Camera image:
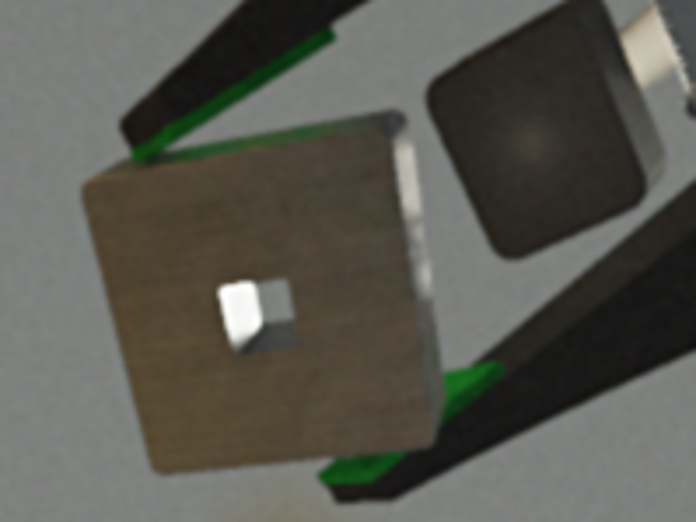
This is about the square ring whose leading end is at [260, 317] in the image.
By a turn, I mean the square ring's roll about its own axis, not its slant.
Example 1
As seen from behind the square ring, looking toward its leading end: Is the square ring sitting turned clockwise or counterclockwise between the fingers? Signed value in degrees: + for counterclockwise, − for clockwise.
19.4

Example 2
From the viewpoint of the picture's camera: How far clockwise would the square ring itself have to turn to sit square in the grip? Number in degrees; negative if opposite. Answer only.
-19.4

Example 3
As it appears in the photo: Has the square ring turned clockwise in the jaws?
Yes

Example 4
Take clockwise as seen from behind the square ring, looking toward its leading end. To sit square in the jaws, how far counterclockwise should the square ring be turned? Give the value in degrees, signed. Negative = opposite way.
-19.4
